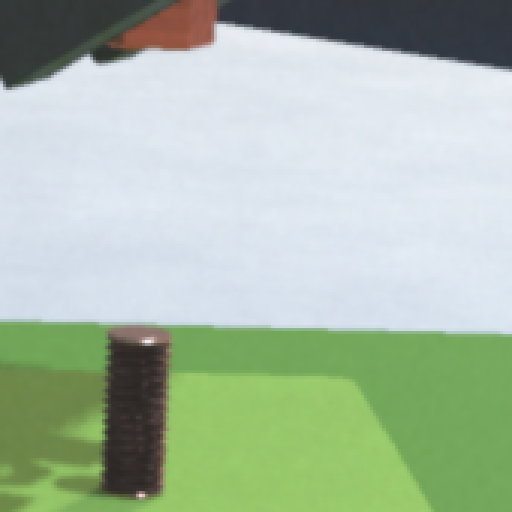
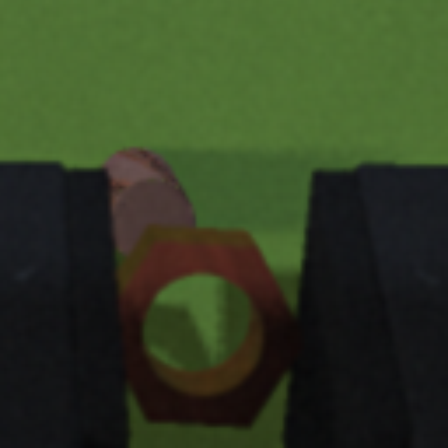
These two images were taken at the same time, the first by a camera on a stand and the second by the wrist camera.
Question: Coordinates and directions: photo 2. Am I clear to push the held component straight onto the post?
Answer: Yes. It's lined up and straight, so guide it straight on.
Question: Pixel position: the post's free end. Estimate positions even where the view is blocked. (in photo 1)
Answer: (139, 332)
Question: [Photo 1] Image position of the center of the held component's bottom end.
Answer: (151, 43)
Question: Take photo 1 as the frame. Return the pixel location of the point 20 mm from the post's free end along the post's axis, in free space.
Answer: (150, 110)
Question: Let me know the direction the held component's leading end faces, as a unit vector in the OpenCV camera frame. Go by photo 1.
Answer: [-0.05, 0.99, 0.10]
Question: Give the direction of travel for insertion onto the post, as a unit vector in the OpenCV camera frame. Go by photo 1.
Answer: [-0.05, 0.99, 0.10]
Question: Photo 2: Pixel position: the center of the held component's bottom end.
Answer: (192, 313)
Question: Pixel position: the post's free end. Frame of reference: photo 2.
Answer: (152, 223)
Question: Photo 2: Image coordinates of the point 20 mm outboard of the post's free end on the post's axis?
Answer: (182, 287)
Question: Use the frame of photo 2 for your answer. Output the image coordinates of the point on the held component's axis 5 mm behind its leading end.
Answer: (202, 334)
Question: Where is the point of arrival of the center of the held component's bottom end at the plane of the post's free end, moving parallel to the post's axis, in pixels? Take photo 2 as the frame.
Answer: (152, 225)
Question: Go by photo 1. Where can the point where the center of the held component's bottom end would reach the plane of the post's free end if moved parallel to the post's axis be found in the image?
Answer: (138, 332)
